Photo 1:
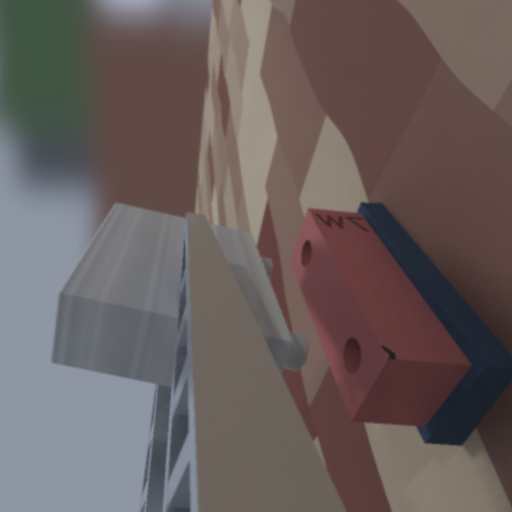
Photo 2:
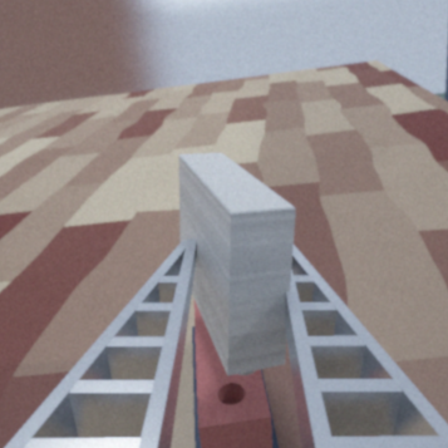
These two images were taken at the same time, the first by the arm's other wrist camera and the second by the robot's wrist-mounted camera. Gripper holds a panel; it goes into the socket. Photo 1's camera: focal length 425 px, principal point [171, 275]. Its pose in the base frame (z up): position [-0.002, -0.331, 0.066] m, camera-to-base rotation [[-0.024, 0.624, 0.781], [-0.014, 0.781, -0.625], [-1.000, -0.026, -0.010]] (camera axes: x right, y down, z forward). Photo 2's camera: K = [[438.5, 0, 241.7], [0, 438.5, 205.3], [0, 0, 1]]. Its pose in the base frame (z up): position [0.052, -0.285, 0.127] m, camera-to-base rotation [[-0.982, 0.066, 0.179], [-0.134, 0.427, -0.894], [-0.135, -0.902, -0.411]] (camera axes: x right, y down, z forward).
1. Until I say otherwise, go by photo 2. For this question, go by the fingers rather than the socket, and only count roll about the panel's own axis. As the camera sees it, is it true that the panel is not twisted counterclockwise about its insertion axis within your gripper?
No

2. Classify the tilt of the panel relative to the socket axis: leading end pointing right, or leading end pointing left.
Left

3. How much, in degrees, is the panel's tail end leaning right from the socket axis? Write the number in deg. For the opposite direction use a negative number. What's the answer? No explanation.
5

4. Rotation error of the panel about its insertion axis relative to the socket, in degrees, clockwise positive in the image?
-12

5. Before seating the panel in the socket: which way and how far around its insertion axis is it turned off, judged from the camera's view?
counterclockwise 12°

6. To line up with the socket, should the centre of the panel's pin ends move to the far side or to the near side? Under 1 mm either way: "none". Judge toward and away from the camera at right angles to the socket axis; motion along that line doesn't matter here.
Far side

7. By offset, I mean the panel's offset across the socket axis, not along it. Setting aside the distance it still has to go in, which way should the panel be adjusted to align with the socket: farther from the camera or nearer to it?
Farther

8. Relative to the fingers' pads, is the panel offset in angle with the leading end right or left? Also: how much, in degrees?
Left, 1°

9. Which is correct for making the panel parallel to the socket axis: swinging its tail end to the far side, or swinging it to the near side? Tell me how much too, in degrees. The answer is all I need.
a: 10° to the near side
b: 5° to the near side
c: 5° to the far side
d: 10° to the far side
b
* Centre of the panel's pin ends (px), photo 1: [282, 305]
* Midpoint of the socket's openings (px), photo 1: [325, 296]
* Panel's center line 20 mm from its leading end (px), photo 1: [205, 288]
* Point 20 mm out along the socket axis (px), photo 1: [250, 290]
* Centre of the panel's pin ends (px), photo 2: [223, 325]
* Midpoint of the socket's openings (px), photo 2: [225, 345]
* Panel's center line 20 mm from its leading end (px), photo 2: [224, 269]
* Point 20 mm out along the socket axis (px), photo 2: [220, 297]
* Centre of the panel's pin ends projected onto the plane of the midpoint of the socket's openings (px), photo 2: [226, 356]
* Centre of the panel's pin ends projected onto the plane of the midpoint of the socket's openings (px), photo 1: [330, 309]
